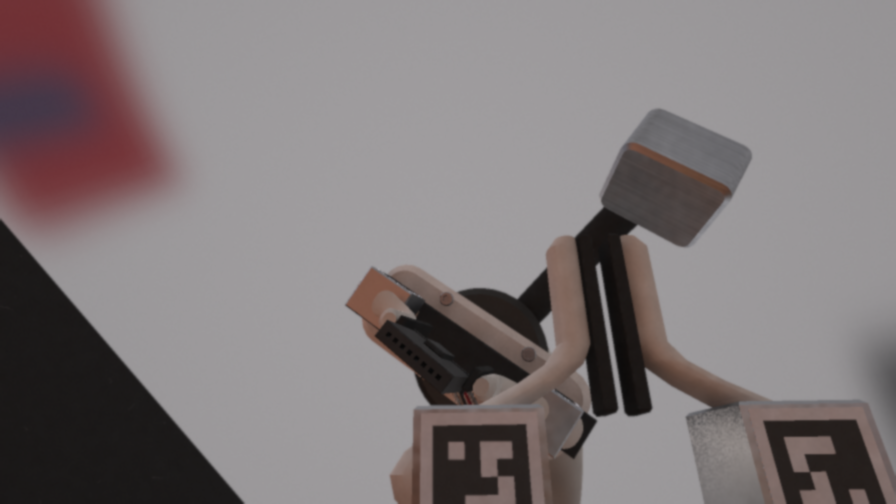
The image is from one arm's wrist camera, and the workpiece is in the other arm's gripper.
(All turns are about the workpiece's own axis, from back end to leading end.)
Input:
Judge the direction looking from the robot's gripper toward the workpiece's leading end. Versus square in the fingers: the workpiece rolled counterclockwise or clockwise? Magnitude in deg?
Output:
counterclockwise, 4.0°
